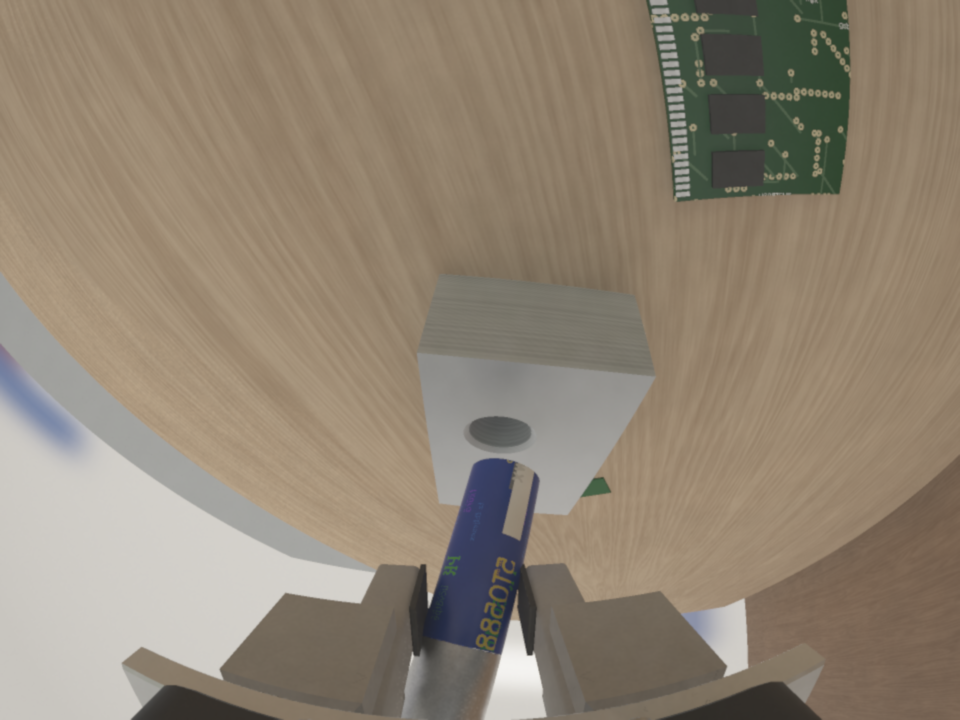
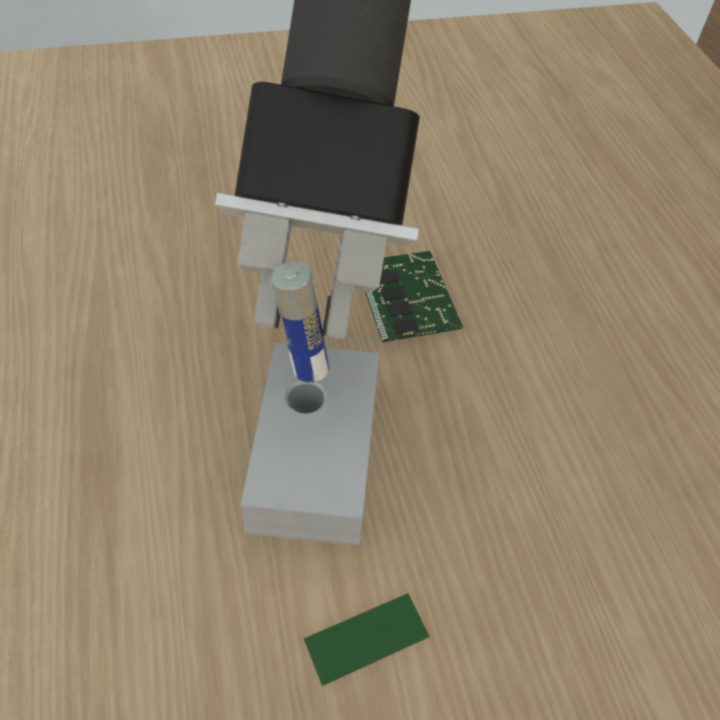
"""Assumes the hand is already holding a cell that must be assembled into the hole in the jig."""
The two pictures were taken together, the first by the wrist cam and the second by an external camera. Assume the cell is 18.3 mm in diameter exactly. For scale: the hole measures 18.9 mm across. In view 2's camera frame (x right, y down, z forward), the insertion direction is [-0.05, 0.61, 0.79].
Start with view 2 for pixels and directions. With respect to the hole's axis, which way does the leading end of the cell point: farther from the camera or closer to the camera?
Closer

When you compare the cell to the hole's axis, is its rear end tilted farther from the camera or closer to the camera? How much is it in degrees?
4° farther

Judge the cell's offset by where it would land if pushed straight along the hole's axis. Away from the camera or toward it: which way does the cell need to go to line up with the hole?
toward

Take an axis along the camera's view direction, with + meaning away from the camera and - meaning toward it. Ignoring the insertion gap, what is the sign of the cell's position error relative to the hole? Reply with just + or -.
+

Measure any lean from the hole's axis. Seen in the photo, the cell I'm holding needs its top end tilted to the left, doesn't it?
No

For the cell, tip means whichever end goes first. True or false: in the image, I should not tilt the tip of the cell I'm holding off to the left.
False

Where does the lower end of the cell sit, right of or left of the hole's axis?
Right

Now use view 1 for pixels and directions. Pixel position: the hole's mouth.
(499, 436)

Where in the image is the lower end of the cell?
(505, 475)

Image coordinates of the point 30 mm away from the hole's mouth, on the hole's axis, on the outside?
(490, 533)

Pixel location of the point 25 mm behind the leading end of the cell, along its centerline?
(483, 565)

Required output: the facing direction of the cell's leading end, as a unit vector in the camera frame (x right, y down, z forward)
[0.25, -0.71, 0.66]

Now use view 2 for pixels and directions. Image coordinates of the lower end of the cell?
(311, 369)

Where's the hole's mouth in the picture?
(306, 396)

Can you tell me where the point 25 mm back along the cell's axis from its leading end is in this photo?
(304, 335)

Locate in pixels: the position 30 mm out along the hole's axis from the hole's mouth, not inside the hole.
(305, 361)

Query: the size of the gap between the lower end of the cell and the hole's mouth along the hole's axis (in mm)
15.6

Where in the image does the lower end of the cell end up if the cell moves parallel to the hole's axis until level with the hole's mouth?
(312, 387)

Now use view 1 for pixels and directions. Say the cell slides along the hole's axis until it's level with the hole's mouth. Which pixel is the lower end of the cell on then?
(509, 425)
